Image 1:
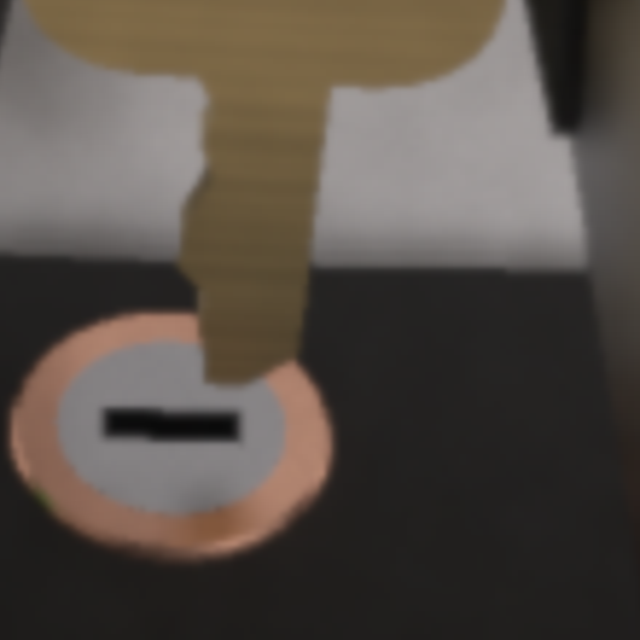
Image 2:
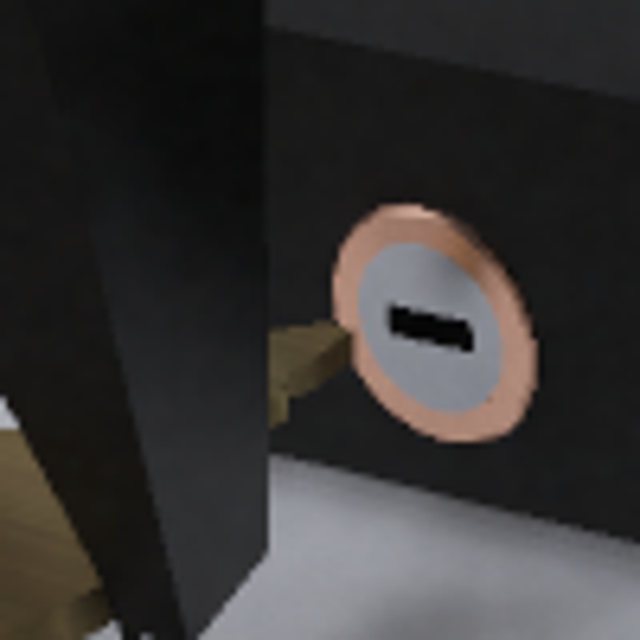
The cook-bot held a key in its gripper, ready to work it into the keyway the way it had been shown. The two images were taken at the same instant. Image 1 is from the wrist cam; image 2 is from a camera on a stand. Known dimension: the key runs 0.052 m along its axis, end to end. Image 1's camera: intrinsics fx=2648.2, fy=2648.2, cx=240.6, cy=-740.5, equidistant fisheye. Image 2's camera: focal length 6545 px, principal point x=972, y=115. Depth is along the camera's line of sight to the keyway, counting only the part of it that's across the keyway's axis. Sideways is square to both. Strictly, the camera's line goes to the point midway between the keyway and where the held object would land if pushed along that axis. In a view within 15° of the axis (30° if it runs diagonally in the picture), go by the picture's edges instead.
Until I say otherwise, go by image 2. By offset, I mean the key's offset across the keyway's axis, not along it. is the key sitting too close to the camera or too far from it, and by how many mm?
too far from the camera, 2 mm

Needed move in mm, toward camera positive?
2 mm

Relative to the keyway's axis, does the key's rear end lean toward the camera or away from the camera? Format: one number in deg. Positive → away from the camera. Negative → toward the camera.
0
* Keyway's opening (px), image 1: x=171, y=425
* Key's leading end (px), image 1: x=223, y=370
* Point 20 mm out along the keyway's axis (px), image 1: x=189, y=210
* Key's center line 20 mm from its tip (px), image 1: x=247, y=141
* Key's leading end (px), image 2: x=342, y=340
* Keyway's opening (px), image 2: x=430, y=328
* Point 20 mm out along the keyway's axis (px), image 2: x=265, y=428
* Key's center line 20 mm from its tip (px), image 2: x=173, y=442
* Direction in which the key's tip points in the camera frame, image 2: [0.56, -0.36, 0.75]
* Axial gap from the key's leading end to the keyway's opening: 7 mm
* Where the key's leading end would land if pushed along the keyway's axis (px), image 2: x=400, y=305
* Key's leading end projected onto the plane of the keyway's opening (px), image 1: x=216, y=443
